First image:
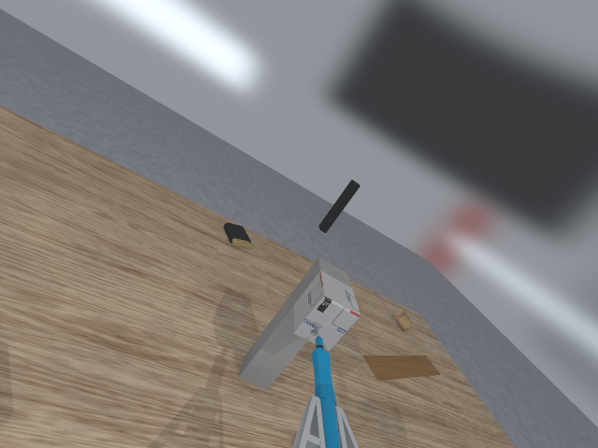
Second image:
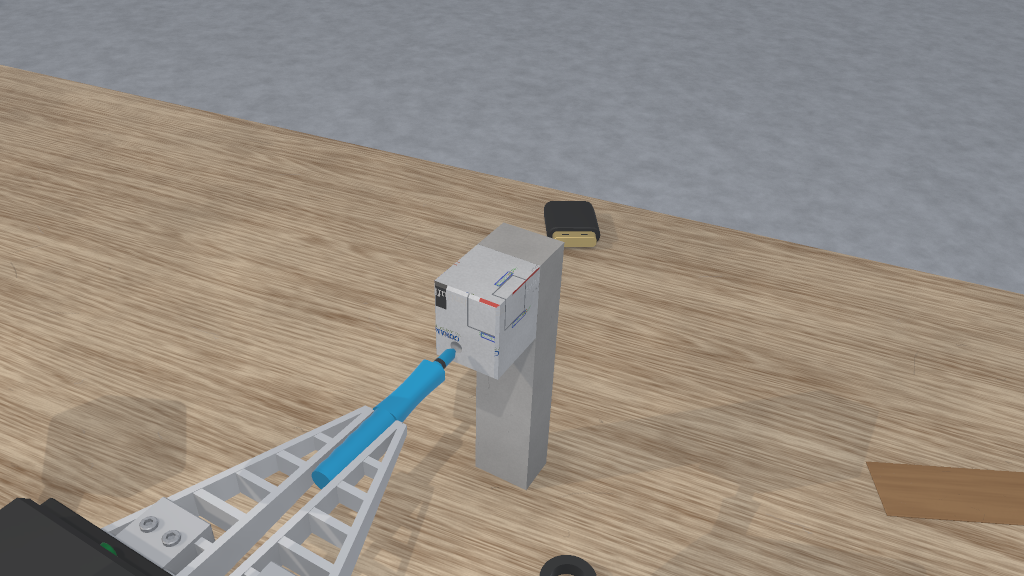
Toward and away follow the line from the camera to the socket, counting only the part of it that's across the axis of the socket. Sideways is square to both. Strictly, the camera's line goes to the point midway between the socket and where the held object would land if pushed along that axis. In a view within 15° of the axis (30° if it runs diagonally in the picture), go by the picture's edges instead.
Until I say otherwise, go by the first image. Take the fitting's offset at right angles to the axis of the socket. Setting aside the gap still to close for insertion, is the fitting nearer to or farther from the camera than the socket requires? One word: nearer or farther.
nearer
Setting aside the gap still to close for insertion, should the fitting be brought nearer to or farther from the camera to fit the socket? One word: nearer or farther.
farther
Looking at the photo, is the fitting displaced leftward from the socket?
No
